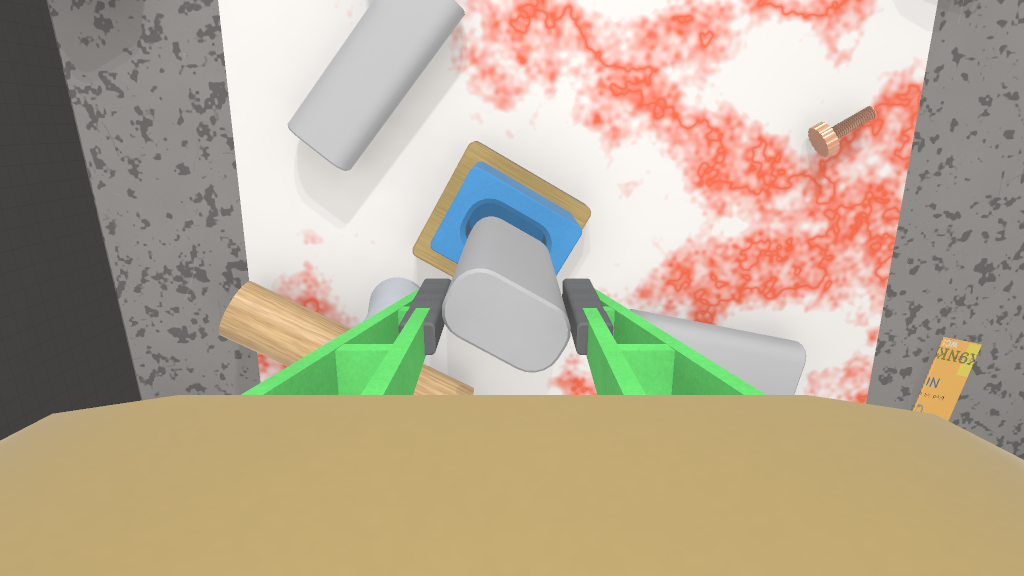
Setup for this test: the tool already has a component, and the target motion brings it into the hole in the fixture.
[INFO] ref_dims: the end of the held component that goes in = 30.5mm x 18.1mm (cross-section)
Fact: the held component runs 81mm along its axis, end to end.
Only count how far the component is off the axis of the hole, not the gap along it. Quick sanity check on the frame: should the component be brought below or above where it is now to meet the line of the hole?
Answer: Above

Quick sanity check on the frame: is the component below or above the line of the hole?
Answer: Below

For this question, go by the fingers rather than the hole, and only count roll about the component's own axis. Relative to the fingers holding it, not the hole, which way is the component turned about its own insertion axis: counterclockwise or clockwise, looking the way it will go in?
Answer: Clockwise

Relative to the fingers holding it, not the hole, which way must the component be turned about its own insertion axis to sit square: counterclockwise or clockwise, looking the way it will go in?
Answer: Counterclockwise

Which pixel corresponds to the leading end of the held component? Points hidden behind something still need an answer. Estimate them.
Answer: (508, 251)

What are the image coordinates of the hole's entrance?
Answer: (506, 238)

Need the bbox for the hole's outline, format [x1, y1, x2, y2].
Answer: [465, 203, 546, 272]

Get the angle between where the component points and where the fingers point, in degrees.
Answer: 0 deg

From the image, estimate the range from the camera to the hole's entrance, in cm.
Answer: 22.9 cm

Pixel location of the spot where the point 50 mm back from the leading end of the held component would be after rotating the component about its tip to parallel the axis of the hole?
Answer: (507, 287)

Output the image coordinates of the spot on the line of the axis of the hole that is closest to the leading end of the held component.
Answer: (505, 243)

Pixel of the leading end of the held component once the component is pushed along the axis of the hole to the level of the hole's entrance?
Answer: (508, 245)

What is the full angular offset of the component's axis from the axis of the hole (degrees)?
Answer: 0 deg
